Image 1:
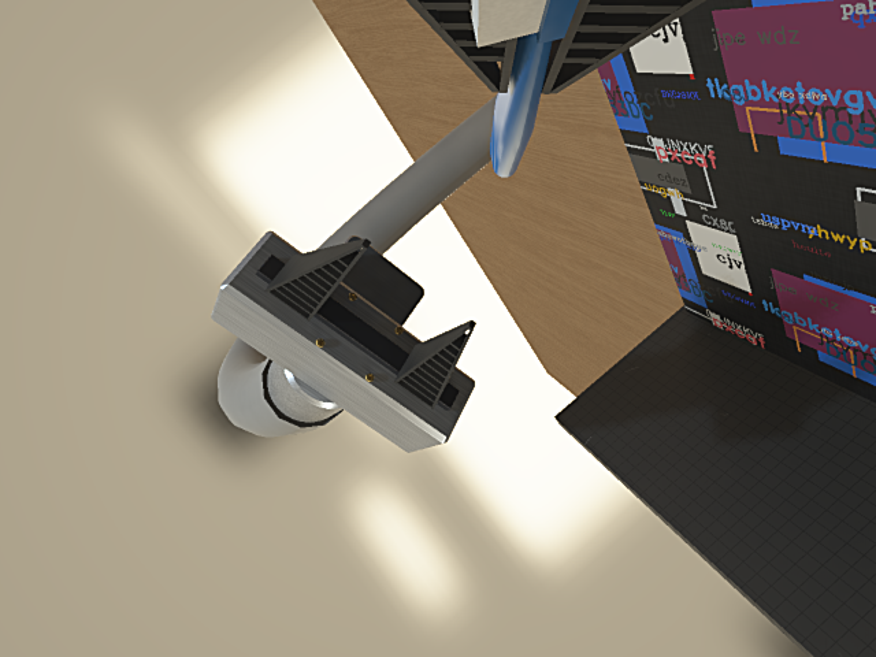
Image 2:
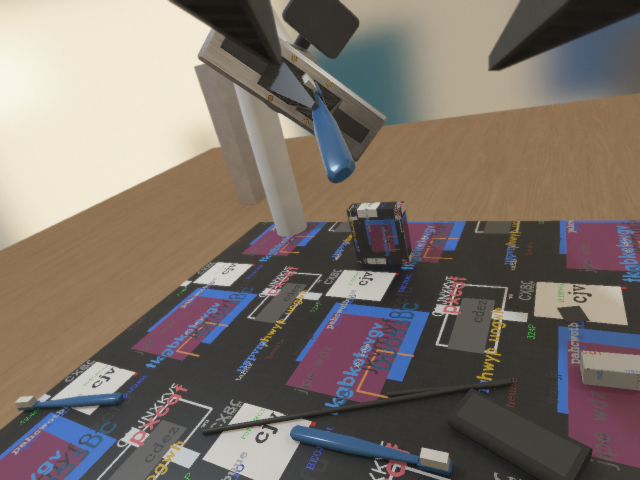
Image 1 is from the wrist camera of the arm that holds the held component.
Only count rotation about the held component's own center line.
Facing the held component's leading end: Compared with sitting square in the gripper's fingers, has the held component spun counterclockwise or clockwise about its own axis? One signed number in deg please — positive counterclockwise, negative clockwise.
-14.9
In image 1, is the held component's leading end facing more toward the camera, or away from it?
Away
